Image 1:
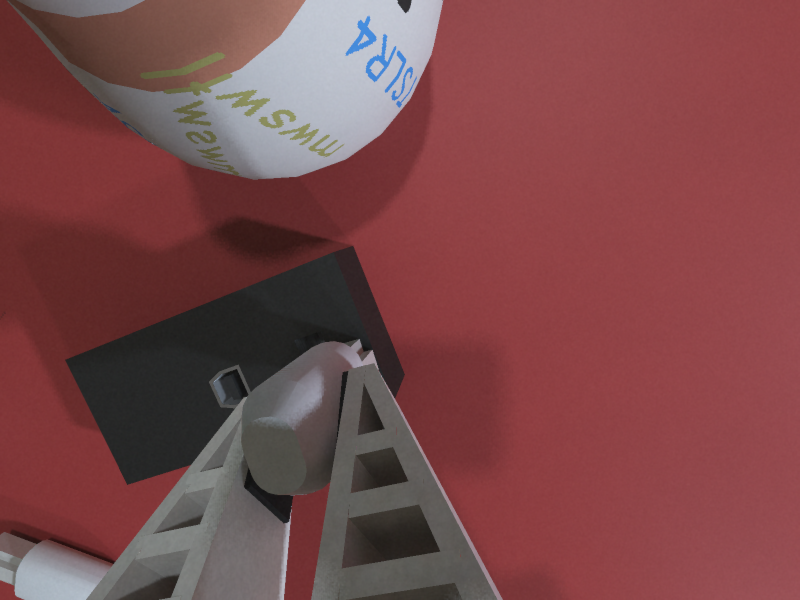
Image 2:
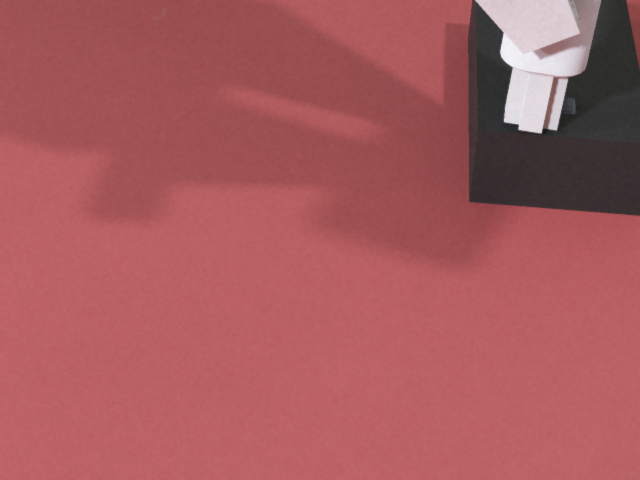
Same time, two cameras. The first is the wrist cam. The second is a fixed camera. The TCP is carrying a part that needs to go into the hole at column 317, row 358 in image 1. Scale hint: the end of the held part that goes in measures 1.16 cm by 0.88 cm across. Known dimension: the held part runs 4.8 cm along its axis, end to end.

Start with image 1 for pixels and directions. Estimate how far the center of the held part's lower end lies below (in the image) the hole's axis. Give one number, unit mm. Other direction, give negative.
0.9

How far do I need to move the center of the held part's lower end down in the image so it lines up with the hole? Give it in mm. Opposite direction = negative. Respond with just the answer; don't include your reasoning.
-0.9

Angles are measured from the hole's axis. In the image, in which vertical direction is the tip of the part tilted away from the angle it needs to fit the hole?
Down

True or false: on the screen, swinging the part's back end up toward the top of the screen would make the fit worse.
True

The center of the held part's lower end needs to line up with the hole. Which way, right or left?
Left

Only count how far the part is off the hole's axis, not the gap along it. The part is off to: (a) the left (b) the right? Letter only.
b

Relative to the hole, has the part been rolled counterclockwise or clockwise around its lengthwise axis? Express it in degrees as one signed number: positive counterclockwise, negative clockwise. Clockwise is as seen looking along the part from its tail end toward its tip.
-4

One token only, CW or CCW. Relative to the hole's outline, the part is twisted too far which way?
CW

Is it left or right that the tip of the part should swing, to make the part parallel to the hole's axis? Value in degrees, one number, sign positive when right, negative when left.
0

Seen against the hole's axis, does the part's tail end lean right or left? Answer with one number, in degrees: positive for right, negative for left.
0
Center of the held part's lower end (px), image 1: (354, 365)
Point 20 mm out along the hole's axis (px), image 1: (285, 389)
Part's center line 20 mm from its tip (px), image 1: (330, 392)
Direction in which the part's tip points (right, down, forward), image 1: [0.15, -0.14, 0.98]
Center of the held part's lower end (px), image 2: (530, 119)
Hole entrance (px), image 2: (548, 104)
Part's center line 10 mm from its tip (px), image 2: (538, 80)
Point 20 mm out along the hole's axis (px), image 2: (560, 23)
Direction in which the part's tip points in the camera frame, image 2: [-0.10, 0.80, 0.59]
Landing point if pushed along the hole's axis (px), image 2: (530, 121)
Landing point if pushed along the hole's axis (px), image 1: (354, 364)
